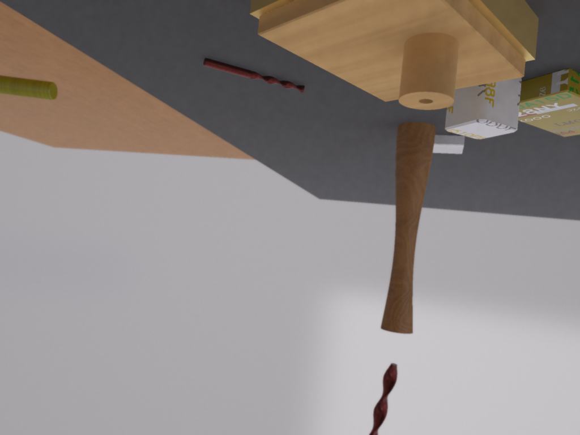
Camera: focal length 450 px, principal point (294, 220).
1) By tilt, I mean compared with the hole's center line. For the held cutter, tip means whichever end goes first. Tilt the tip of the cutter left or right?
Left
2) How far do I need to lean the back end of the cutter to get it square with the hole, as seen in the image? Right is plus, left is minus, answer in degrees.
10°
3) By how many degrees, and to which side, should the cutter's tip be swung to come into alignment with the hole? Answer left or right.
10 degrees, left
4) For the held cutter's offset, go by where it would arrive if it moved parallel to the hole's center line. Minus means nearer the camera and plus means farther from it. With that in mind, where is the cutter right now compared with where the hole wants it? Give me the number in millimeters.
-2.5 mm
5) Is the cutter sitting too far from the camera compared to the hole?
No
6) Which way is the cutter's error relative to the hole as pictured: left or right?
Left
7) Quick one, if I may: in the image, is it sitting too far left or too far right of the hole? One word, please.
left
